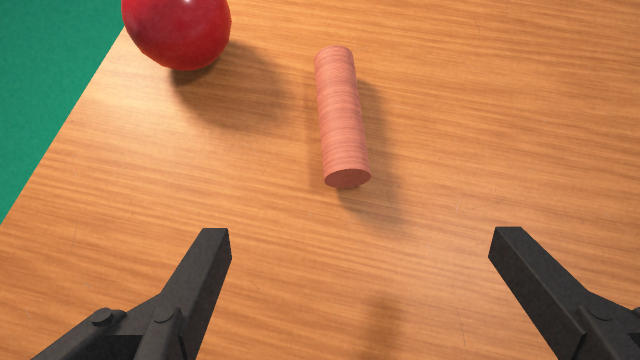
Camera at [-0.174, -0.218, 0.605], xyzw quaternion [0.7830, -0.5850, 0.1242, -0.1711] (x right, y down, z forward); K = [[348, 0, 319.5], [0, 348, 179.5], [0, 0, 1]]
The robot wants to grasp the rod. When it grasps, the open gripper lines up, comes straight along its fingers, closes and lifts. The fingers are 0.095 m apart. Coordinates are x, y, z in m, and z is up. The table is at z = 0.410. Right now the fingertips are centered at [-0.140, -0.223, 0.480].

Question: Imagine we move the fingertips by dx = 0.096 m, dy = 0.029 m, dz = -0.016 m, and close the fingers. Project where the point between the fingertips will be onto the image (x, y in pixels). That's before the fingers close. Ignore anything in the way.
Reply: [346, 63]

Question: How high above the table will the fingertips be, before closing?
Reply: 0.054 m

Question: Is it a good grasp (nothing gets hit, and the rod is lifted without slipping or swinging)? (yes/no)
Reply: no

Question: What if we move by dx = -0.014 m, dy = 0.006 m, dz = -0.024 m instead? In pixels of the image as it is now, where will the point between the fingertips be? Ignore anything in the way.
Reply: [331, 285]

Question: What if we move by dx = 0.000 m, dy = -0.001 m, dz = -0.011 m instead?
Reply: [361, 251]
